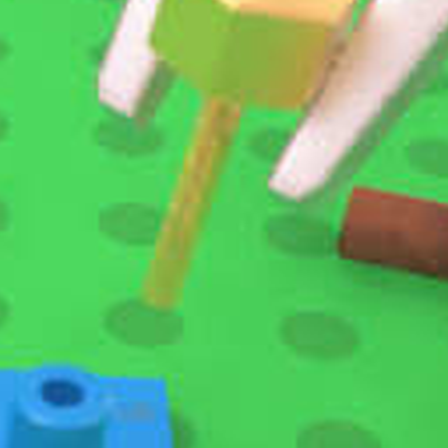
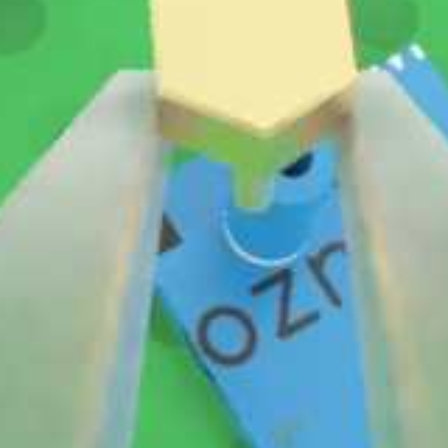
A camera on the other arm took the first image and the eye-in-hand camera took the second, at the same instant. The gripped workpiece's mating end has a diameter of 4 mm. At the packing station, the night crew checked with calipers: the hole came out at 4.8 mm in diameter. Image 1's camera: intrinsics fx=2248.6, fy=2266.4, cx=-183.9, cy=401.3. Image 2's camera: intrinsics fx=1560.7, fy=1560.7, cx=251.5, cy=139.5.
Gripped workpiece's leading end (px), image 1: [159, 297]
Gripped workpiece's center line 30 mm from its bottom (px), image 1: [243, 47]
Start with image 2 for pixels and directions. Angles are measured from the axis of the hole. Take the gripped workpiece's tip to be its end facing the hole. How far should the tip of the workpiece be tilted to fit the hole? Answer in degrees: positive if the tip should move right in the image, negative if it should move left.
-6°
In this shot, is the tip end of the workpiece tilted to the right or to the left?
It's tilted to the right.
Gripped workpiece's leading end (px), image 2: [253, 194]
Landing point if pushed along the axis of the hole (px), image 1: [147, 372]
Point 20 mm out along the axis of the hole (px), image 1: [83, 233]
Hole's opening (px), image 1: [61, 393]
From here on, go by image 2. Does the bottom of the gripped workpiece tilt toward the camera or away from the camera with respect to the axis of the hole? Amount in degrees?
Away, 5 degrees
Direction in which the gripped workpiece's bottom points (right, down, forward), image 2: [0.00, 0.37, 0.93]
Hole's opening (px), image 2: [291, 157]
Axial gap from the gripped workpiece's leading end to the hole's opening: 9.7 mm
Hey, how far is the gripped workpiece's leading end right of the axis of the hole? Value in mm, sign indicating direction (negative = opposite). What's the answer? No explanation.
-2.5
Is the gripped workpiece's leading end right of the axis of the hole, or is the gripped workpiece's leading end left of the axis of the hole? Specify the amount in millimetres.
Left, 2.5 mm
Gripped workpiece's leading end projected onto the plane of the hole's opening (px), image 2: [242, 229]
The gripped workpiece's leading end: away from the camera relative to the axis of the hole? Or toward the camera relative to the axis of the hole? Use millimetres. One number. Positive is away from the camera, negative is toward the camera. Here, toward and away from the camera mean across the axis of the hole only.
-9.9
